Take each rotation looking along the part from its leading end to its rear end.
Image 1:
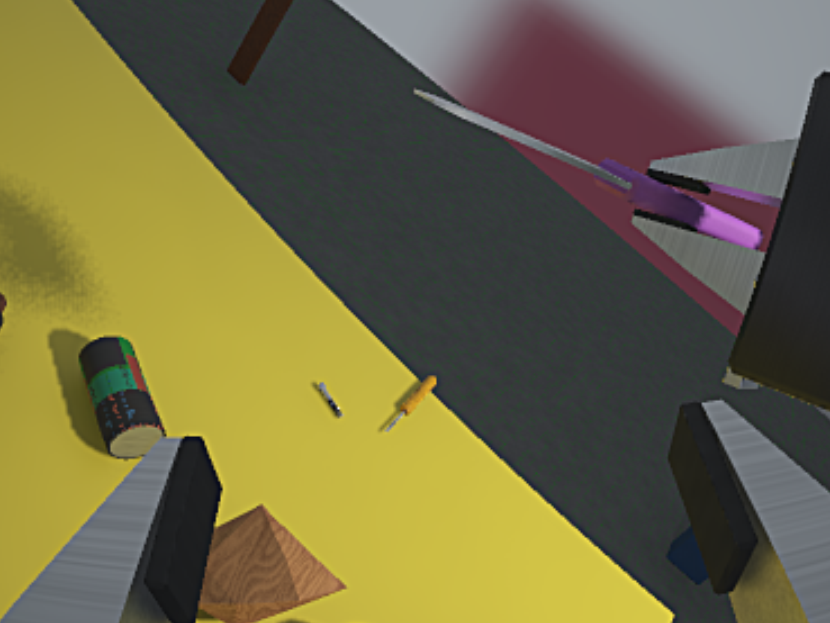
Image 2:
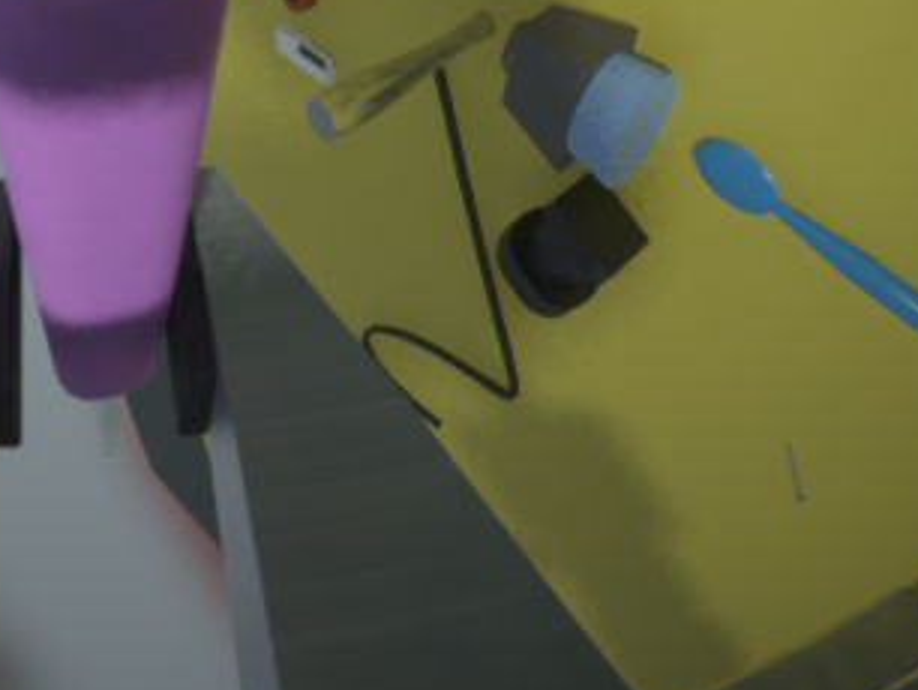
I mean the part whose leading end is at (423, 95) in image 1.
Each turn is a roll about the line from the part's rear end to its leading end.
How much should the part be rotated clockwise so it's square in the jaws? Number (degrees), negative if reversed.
-10
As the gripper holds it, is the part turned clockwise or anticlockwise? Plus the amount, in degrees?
Clockwise, 10°
